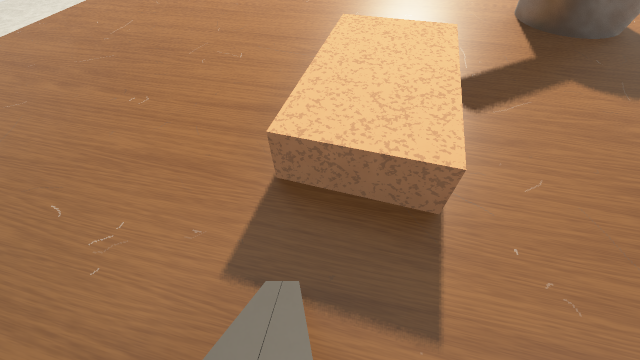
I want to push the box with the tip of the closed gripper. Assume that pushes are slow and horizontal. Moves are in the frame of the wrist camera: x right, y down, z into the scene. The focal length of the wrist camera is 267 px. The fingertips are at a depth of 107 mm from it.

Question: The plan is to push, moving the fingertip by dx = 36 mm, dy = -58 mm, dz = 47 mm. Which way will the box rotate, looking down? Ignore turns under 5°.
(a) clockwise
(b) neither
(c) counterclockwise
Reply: b
